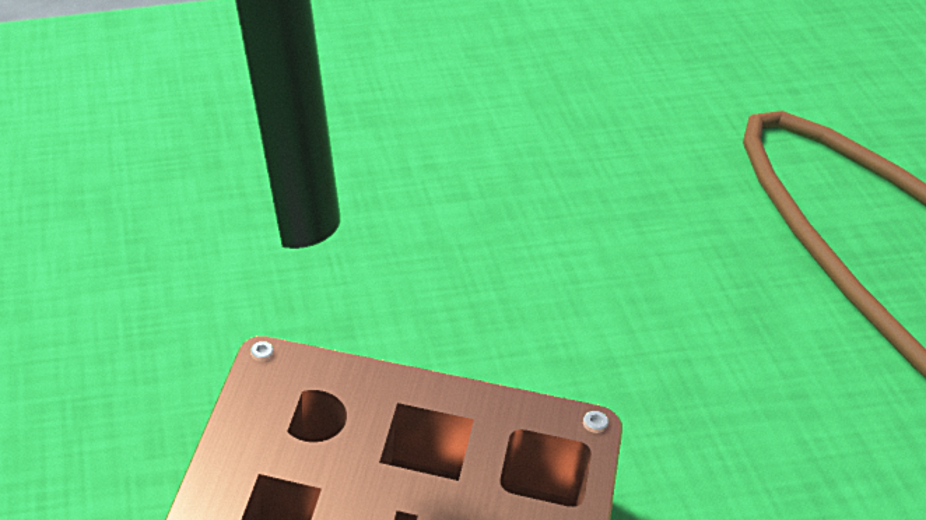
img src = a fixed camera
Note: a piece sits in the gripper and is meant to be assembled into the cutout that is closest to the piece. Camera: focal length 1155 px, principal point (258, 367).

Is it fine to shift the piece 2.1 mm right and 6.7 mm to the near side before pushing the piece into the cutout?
Not yet. That move goes the wrong way. Swing the piece's top 7° right and 3° to the near side, pivoting on its bottom. Roll it 24° clockwise, as seen from its top. Shift the piece 2.1 mm right and 6.7 mm to the far side. Then guide it straight in.

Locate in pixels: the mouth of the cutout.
(313, 415)

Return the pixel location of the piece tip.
(300, 221)

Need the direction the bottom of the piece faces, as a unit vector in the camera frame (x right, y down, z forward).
[0.16, 0.68, 0.72]

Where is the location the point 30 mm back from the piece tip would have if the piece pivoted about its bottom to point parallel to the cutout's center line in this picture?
(298, 64)

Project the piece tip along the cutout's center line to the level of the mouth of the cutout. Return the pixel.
(303, 441)
